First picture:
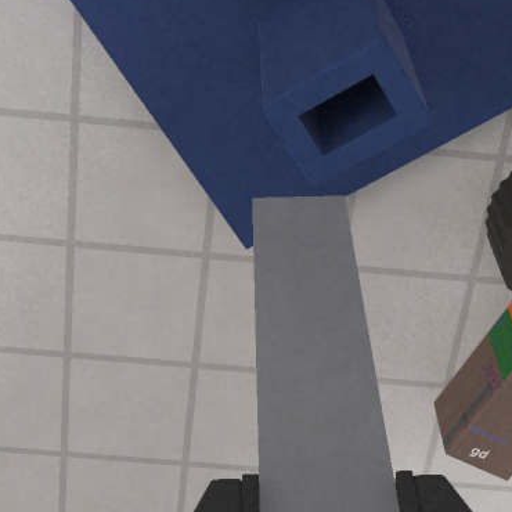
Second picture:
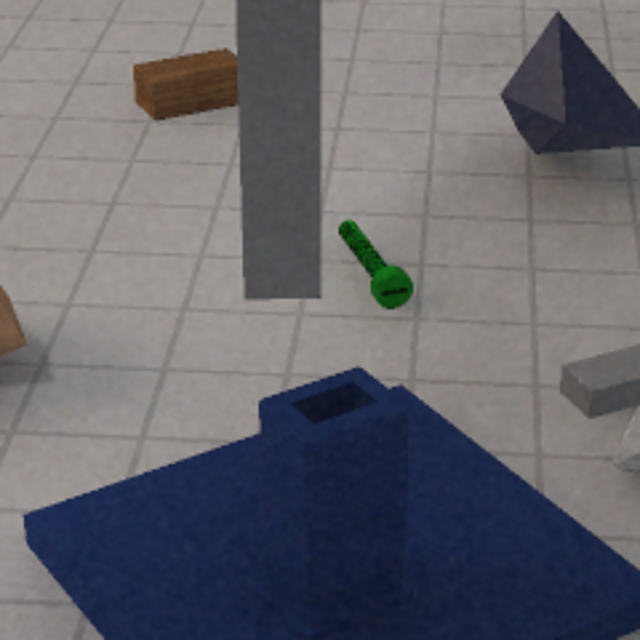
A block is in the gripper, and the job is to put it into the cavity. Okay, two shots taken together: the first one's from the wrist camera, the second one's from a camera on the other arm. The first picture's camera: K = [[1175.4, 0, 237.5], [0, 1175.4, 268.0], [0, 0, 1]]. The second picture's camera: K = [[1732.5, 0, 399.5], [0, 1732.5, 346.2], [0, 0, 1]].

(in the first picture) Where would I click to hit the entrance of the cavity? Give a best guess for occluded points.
(347, 115)
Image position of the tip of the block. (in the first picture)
(298, 220)
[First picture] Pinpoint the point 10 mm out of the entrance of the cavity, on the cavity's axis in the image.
(352, 140)
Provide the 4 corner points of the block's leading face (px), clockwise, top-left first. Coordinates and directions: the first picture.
(252, 197), (344, 195), (343, 242), (253, 244)
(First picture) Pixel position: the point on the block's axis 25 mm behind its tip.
(306, 306)
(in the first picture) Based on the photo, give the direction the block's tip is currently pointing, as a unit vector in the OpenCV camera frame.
[0.00, -0.51, 0.86]
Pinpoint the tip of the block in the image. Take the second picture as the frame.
(282, 288)
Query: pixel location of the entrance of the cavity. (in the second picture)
(334, 402)
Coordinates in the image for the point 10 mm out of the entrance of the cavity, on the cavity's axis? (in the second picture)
(334, 358)
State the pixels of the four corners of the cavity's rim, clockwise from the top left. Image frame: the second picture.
(289, 403), (353, 381), (378, 401), (314, 424)
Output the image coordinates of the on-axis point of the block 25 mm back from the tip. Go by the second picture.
(280, 164)
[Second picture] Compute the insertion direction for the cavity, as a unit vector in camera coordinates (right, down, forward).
[-0.02, 0.86, 0.51]
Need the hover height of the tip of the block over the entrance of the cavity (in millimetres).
28.2
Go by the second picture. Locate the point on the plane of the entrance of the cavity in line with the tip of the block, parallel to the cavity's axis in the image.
(284, 417)
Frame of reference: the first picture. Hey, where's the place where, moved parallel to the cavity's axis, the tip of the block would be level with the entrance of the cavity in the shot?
(291, 143)
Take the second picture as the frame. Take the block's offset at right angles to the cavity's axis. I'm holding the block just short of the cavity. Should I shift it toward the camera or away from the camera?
I should shift it away from the camera.
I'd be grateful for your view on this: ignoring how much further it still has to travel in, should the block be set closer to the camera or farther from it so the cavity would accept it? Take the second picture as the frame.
farther
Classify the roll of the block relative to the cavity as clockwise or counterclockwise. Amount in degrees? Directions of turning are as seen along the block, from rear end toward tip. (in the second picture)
30° clockwise
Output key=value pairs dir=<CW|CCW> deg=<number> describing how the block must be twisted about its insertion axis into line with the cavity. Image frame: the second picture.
dir=CCW deg=30
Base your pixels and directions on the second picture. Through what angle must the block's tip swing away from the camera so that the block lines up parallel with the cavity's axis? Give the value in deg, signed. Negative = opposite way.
0
